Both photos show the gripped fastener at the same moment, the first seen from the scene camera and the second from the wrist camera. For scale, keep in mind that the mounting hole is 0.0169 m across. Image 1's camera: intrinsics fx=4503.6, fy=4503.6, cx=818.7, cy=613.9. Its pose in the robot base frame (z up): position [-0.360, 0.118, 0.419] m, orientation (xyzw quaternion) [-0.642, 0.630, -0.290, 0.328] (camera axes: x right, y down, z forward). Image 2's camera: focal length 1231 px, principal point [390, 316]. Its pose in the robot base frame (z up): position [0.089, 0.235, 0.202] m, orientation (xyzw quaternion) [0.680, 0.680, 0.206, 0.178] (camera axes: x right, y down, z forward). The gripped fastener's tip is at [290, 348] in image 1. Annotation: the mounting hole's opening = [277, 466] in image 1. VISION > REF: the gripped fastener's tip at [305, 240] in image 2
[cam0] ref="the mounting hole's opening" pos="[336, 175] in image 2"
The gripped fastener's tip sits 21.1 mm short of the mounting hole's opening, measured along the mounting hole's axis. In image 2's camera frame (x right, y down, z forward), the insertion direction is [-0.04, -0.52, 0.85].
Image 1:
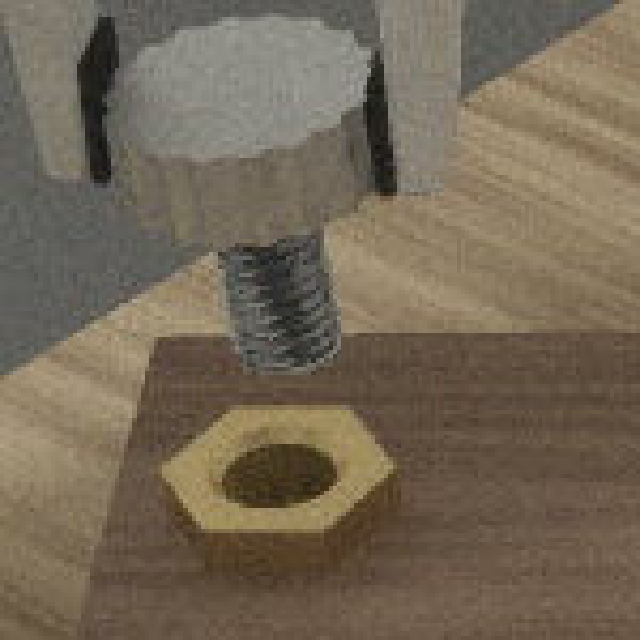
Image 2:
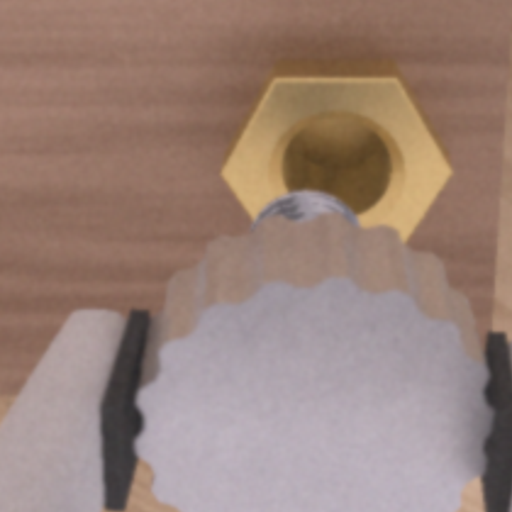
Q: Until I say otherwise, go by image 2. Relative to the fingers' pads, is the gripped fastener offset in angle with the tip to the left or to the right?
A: left

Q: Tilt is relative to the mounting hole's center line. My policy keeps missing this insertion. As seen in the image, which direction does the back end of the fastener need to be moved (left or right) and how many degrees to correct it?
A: Left, 3 degrees

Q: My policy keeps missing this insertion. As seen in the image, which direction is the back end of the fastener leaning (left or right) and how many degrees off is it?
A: Right, 3 degrees

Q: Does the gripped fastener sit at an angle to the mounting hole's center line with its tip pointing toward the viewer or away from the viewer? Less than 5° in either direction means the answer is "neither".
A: neither
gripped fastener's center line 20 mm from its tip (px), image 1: [266, 231]
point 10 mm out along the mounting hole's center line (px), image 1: [269, 410]
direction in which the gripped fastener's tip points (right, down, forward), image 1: [0.09, 0.79, 0.61]
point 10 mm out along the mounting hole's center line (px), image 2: [337, 204]
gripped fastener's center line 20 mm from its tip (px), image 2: [310, 316]
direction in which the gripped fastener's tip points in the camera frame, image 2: [-0.09, -0.52, 0.85]
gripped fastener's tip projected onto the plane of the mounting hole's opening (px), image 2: [308, 174]
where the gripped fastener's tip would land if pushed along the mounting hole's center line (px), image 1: [306, 466]

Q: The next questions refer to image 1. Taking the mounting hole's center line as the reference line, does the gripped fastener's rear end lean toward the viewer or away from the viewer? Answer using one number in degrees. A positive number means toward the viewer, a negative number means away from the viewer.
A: -1

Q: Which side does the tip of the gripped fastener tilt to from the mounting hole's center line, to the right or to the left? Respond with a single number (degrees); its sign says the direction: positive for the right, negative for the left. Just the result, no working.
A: 3

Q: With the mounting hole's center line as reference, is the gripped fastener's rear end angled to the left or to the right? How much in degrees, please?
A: left, 3°
